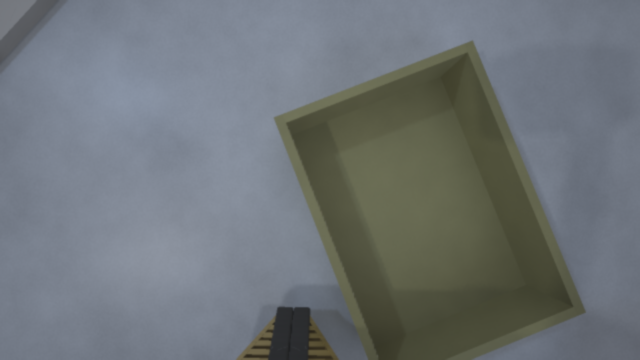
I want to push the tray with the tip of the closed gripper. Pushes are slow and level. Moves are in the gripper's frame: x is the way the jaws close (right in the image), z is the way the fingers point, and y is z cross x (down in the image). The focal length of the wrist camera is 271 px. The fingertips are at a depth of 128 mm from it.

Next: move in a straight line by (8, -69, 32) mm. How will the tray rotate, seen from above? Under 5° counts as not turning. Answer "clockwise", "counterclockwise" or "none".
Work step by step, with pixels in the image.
The push goes from (294, 321) to (313, 161).
In the image, it goes mostly up.
The center of mass is at (412, 210).
The push's line passes left of the center of mass.
Pushing up, left of the center of mass, turns it clockwise.
Answer: clockwise
